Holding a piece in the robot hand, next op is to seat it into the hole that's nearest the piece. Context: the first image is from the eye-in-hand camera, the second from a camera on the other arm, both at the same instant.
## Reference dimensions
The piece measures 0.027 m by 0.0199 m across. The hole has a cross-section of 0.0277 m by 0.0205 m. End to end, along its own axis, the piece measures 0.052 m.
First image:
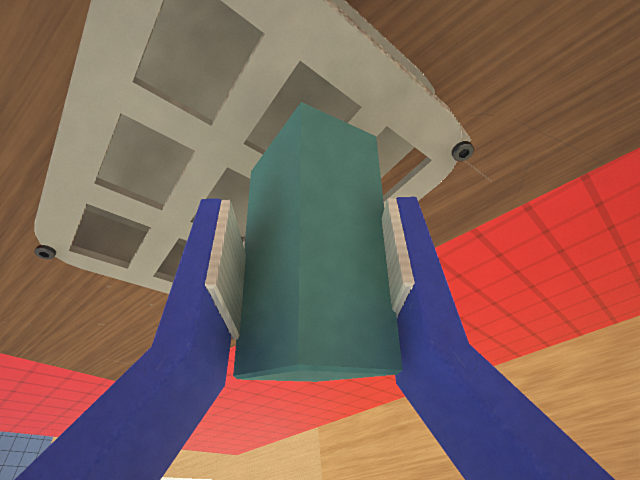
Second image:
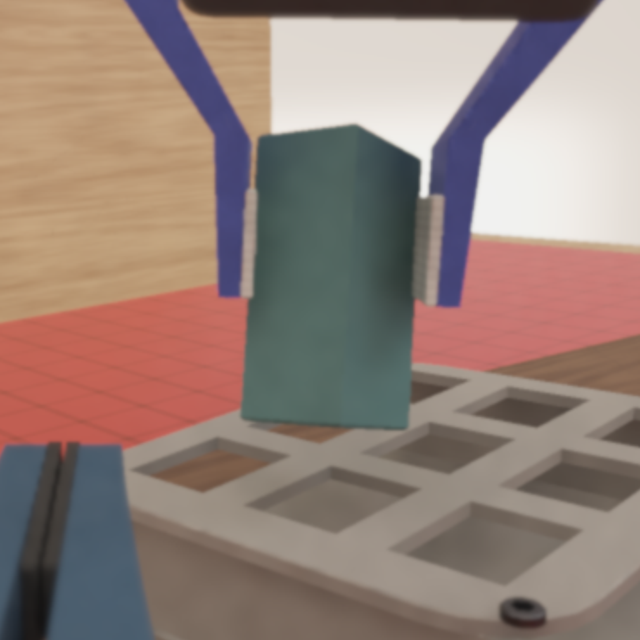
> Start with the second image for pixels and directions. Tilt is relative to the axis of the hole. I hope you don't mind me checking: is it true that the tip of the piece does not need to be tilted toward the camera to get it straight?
Yes

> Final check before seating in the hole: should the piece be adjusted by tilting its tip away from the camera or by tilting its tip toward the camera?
It should be adjusted by tilting its tip 17° away from the camera.

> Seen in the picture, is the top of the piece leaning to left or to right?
right

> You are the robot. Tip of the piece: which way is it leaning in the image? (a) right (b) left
b

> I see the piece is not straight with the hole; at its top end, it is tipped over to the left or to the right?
It is tipped to the right.

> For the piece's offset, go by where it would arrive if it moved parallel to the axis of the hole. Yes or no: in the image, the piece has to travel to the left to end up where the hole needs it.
No
